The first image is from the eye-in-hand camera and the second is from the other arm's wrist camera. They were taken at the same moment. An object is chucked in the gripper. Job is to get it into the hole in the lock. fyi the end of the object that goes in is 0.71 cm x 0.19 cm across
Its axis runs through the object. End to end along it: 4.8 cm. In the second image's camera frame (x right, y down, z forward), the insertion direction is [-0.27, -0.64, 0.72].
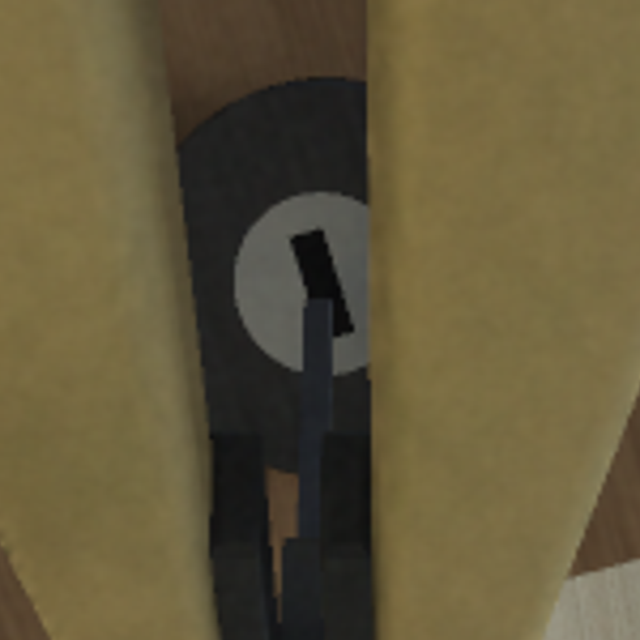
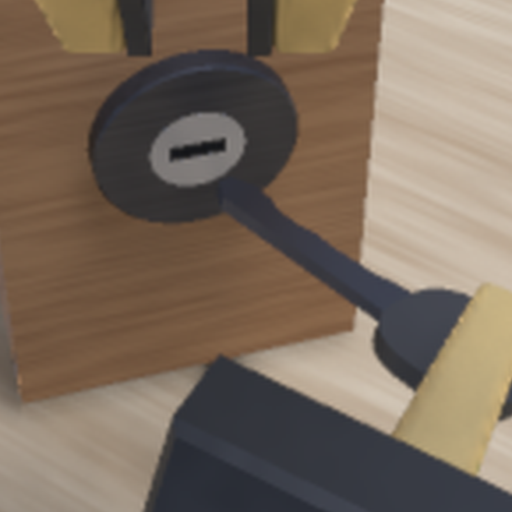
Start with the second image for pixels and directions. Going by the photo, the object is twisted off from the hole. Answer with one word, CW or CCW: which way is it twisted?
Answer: CW
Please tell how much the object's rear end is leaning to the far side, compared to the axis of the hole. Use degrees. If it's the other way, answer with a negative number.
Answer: 10
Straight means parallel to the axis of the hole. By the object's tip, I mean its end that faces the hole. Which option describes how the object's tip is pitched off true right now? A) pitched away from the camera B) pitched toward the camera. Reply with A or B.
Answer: B
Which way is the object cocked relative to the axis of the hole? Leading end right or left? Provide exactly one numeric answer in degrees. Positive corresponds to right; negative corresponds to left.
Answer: -29
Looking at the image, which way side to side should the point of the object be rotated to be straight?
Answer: Right
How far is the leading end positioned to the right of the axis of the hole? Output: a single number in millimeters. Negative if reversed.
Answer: 1.5
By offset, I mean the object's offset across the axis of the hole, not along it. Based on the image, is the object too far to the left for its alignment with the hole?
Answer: No
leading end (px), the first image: (319, 314)
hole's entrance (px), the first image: (322, 284)
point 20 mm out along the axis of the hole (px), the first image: (267, 323)
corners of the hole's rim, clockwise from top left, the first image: (288, 237), (322, 226), (355, 331), (321, 342)
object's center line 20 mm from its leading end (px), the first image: (314, 506)
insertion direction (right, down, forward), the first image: [0.16, -0.33, 0.93]
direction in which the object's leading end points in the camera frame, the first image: [0.00, -0.76, 0.65]
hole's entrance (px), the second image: (197, 149)
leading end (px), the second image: (223, 184)
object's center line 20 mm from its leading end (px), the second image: (340, 267)
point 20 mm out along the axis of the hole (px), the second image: (238, 257)
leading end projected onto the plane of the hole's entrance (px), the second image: (207, 142)
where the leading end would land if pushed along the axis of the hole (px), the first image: (339, 299)
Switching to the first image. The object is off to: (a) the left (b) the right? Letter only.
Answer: b
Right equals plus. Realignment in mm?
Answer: -1.3 mm
